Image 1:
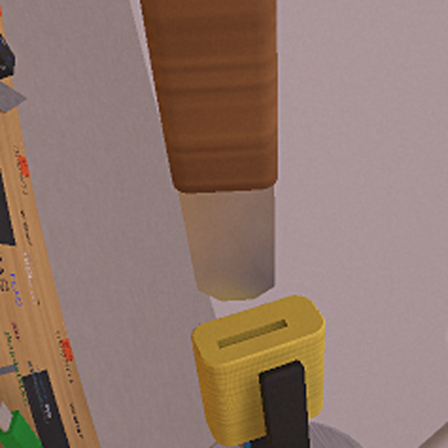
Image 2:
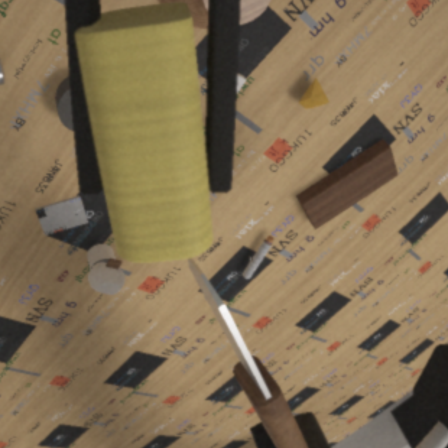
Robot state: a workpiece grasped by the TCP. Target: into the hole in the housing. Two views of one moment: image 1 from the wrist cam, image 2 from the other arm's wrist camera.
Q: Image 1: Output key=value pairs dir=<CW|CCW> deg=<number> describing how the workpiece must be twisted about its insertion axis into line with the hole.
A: dir=CCW deg=20
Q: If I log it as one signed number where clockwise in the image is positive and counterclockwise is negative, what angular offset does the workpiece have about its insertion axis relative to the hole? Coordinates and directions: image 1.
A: 20°
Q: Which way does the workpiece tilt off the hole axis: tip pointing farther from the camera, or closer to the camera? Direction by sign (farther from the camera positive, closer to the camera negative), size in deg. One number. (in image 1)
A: 18
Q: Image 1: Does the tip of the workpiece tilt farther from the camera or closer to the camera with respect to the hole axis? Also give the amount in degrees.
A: Farther, 18°
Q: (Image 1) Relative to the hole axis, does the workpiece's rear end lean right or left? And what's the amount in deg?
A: 0°
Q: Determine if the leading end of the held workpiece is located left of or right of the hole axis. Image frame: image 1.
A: Left
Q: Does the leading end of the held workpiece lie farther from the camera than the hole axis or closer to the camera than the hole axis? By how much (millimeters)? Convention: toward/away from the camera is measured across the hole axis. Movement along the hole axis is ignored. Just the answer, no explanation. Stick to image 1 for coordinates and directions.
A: Closer, 5.4 mm
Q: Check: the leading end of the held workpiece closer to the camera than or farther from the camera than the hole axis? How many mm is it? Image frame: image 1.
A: Closer, 5.4 mm
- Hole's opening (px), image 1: [252, 333]
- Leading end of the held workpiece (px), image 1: [237, 299]
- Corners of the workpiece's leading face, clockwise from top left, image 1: [221, 298], [253, 297], [253, 299], [221, 301]
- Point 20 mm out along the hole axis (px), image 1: [248, 288]
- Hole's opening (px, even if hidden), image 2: [171, 206]
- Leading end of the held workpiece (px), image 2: [195, 265]
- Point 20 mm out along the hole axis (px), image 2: [180, 273]
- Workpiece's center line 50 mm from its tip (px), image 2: [249, 367]
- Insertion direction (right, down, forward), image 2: [-0.10, -0.83, -0.55]
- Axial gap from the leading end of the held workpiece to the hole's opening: 21.3 mm
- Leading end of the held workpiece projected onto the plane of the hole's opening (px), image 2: [187, 195]
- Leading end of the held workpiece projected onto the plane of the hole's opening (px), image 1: [242, 347]
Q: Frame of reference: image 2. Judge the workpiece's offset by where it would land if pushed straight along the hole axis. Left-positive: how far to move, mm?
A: 4.2 mm
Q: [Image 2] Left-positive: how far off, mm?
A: -4.2 mm
